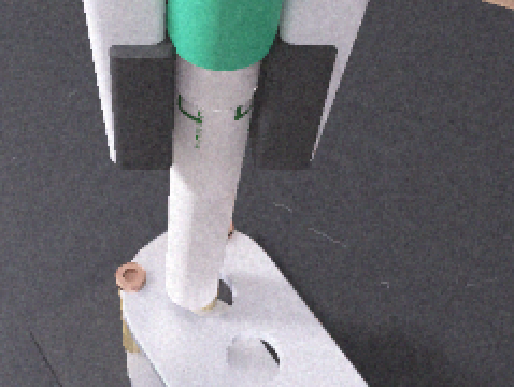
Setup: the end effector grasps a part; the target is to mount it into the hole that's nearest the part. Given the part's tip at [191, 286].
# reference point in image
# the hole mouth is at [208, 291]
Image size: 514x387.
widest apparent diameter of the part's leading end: 47 px
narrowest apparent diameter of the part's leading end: 43 px
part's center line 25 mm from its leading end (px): [198, 226]
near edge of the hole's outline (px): [204, 316]
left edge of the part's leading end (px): [168, 283]
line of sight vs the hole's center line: 24 degrees
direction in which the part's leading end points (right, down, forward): [0.00, 0.47, 0.88]
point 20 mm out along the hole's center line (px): [216, 246]
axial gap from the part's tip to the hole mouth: 3 mm
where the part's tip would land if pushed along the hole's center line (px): [191, 292]
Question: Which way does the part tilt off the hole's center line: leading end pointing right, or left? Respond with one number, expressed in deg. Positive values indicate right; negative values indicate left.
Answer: 0
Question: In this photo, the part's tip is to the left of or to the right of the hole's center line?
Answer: left
